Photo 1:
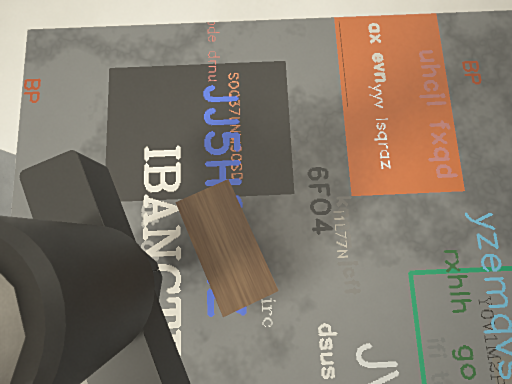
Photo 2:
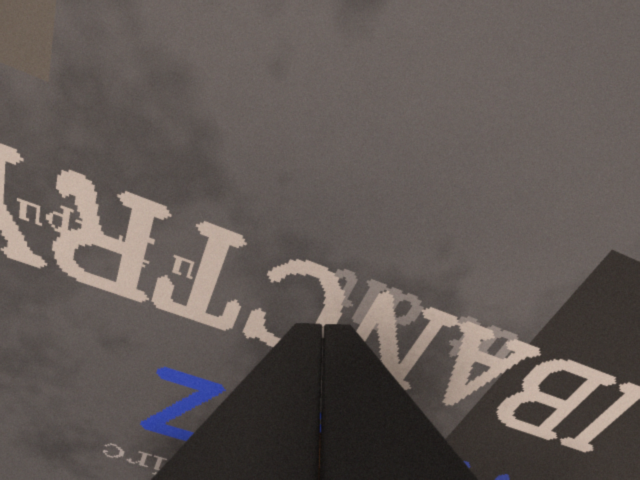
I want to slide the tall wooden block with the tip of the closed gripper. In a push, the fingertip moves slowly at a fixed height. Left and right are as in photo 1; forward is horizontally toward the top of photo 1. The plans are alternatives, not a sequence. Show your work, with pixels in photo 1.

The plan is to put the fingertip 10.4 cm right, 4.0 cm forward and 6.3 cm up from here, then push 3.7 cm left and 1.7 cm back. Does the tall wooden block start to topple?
Center of mass: (232, 244)
Path: (299, 212) to (235, 241)
The push is 7.3 cm up, and the edge of the base is 1.6 cm past the center of mass.
Tipping takes table friction over about 0.2, and most tables have more.
Answer: Yes

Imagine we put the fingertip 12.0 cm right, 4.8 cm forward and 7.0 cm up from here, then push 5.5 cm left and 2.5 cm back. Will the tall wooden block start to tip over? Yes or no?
Center of mass: (232, 244)
Path: (329, 197) to (231, 242)
The push is 8.1 cm up, and the edge of the base is 1.6 cm past the center of mass.
Tipping takes table friction over about 0.2, and most tables have more.
Answer: Yes

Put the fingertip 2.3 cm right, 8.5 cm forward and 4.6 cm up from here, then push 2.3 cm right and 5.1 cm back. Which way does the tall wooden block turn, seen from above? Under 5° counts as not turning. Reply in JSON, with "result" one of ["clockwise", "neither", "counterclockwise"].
Center of mass: (232, 244)
Path: (172, 146) to (205, 223)
Looking along the push, its line passes 0.9 cm right of the center of mass.
Pushing on the right turns it counterclockwise.
Answer: {"result": "counterclockwise"}
